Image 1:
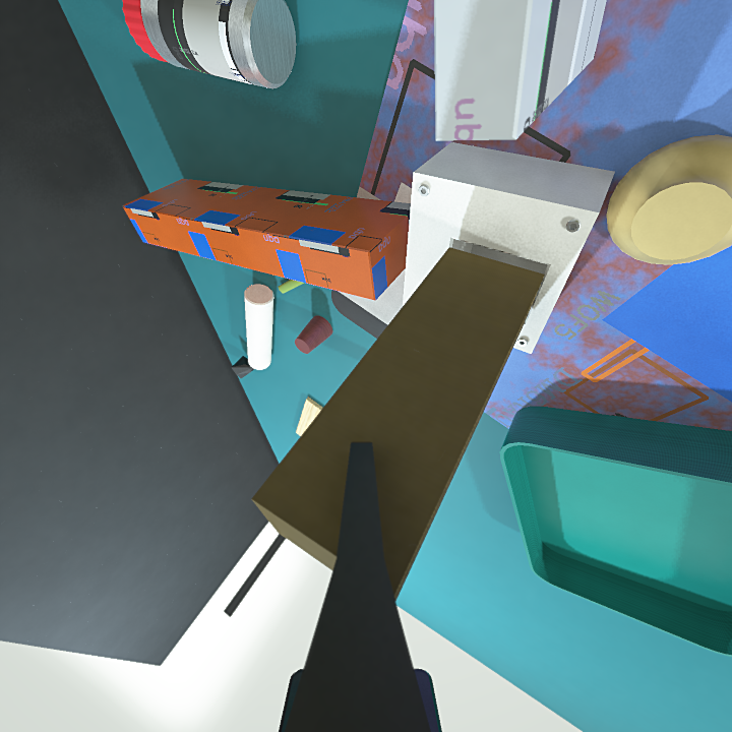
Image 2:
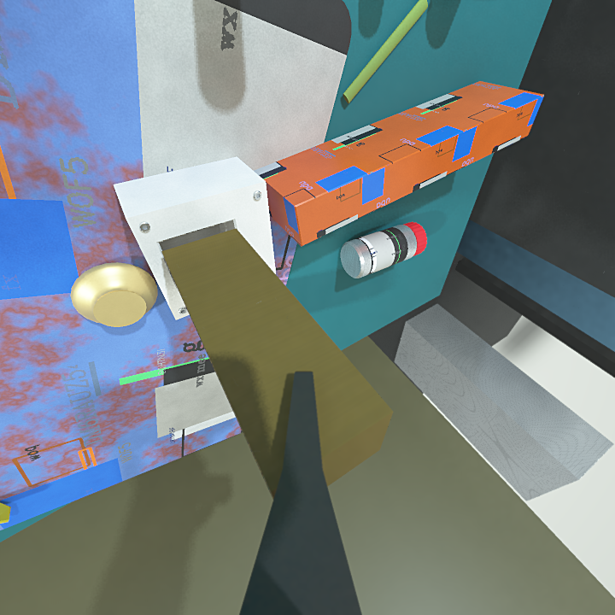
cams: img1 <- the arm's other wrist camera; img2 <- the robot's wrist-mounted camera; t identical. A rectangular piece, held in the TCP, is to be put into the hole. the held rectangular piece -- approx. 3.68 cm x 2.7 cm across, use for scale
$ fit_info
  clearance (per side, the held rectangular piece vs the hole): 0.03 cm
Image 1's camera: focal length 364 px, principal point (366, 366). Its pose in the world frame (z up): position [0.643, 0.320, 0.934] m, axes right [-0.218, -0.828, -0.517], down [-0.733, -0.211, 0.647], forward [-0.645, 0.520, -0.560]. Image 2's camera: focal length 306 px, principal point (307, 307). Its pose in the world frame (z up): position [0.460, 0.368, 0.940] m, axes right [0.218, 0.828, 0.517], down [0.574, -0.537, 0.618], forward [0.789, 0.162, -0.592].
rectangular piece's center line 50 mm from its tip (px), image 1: (436, 372)
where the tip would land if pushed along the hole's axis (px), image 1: (491, 281)
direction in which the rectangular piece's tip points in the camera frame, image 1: [0.51, -0.67, 0.53]
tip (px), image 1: (486, 288)
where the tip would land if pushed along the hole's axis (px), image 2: (204, 256)

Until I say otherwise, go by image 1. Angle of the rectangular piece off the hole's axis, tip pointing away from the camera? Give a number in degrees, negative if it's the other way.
-2

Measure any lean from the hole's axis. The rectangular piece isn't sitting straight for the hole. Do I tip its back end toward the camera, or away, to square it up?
Toward
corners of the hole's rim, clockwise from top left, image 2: (159, 243), (233, 220), (242, 263), (177, 286)
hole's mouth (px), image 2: (205, 254)
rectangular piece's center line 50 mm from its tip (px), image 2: (245, 322)

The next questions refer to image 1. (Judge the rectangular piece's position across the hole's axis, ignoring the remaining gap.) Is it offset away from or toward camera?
Toward

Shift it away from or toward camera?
Away
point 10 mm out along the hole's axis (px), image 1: (481, 294)
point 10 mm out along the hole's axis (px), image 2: (211, 264)
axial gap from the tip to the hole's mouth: 5.9 mm

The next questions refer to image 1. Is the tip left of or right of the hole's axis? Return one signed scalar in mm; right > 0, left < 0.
0.7

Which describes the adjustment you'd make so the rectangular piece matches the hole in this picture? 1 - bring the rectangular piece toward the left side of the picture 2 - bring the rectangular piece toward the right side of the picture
1
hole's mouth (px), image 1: (489, 281)
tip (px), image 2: (207, 262)

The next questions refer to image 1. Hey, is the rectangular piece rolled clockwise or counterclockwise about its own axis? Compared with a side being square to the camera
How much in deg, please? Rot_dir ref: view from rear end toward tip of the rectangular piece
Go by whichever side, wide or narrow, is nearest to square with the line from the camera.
counterclockwise, 12°
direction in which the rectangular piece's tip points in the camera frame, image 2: [-0.51, -0.59, 0.62]
